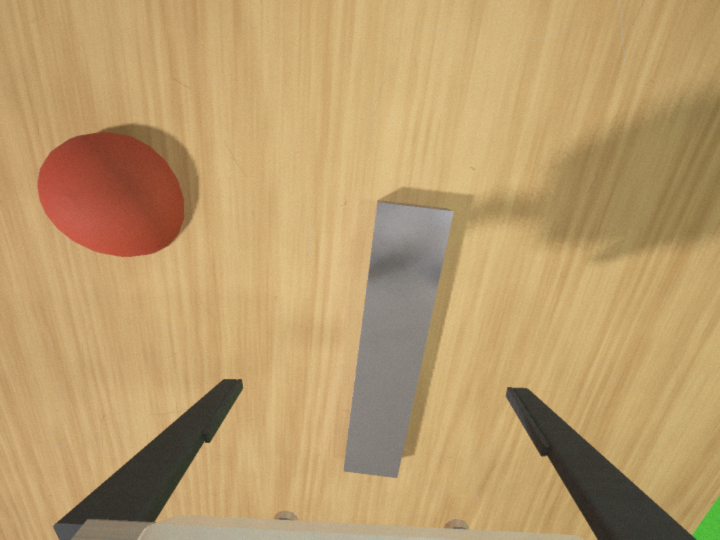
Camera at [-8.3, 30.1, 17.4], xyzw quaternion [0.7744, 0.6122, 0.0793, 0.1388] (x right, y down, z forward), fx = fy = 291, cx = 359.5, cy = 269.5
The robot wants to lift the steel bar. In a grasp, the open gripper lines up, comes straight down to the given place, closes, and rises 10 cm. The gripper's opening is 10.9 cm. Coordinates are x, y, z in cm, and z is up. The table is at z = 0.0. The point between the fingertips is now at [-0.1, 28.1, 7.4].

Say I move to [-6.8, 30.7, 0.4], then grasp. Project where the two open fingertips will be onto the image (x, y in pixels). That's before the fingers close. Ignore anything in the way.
[294, 198] and [488, 198]

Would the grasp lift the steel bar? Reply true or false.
false

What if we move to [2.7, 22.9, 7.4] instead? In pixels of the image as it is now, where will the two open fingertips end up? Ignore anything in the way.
[162, 449] and [393, 458]

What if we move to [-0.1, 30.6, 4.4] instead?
[313, 335] and [532, 340]

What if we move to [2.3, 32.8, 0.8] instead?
[367, 331] and [540, 334]

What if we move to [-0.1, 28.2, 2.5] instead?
[279, 326] and [469, 330]

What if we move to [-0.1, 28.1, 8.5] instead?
[231, 402] and [518, 411]

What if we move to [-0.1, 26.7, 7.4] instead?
[212, 388] and [470, 396]

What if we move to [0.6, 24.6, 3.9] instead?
[216, 361] and [412, 366]
